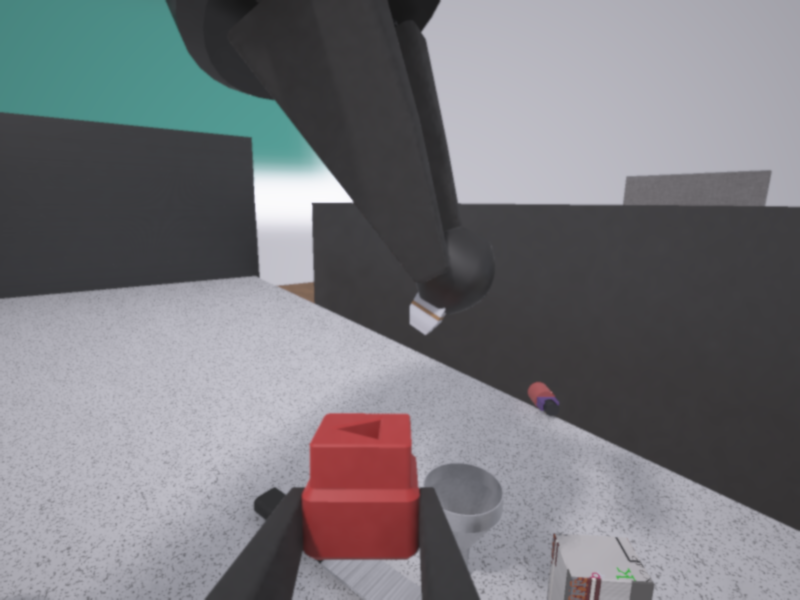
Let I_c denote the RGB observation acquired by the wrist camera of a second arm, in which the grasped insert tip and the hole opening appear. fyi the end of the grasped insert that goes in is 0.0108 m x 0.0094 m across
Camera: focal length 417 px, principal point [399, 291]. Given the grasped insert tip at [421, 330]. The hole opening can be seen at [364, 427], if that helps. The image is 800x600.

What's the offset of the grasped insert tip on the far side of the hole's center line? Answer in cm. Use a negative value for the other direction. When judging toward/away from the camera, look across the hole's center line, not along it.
2.59
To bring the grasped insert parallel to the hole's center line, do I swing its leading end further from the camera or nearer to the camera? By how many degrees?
1.7° nearer
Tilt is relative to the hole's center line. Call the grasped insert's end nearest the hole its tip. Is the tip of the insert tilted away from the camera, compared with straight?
Yes
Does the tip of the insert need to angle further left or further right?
Further right
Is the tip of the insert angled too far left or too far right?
Too far left
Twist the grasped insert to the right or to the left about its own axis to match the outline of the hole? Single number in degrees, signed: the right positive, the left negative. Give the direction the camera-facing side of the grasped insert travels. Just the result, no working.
12.6
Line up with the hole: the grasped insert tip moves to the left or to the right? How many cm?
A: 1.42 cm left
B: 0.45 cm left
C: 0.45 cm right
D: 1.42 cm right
A
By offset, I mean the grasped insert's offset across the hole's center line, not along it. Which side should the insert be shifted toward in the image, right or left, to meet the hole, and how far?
Left, 14.2 mm
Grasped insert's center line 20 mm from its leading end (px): [457, 268]
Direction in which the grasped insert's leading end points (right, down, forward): [-0.49, 0.87, 0.07]
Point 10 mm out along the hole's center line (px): [364, 382]
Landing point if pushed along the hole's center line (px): [421, 392]
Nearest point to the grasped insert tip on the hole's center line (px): [363, 348]
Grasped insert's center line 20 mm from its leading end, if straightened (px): [421, 259]
